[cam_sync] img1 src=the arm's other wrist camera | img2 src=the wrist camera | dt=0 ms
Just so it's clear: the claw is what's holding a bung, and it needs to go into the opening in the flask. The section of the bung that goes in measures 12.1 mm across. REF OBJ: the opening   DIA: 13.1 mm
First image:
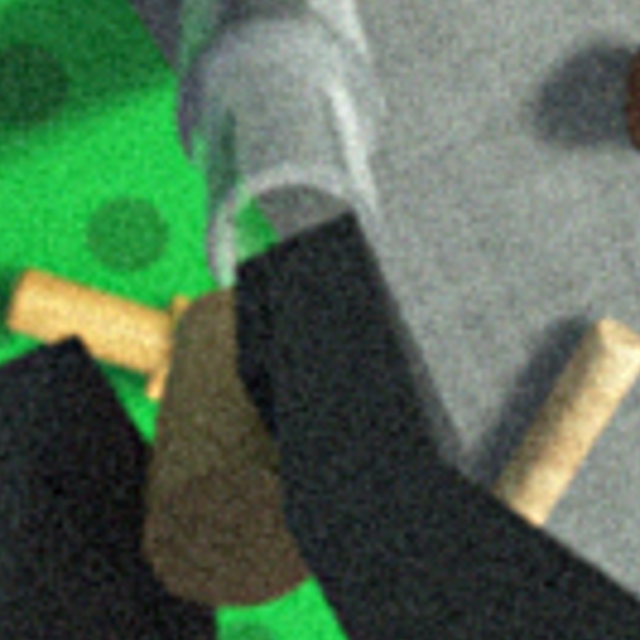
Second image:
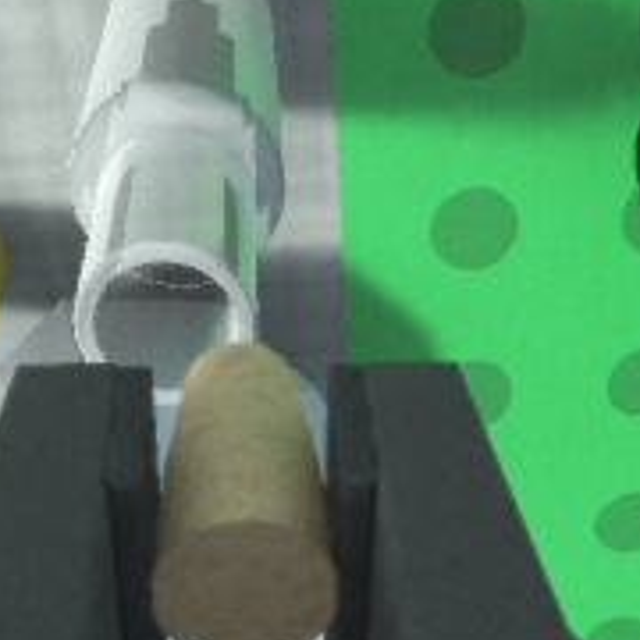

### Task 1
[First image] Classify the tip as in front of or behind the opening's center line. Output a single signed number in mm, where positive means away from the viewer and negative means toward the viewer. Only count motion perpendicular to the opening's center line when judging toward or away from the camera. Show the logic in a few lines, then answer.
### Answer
The first image: tip at (229, 334), opening at (294, 248)
The second image: tip at (240, 392), opening at (166, 328)
Let g be the gap along the axis, d the offset away from the first image's camera, and s the offset to the right in the first image
s ≈ -6.4 mm
In the first image it looks 6.6 mm out along the axis: 0.48 g + 0.88 d + 0.05 s = 6.6
In the second image it looks 4.7 mm out along the axis: 0.48 g - 0.86 d - 0.21 s = 4.7
Solving: g = 10.7 mm, d = 2.0 mm
Final answer: 2.0
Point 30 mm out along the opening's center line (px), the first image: (318, 444)
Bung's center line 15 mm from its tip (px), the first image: (232, 439)
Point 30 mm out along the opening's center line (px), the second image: (149, 527)
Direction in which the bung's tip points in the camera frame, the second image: [-0.08, -0.61, 0.79]
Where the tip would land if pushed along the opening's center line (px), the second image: (240, 330)
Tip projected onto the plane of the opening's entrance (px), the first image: (227, 273)
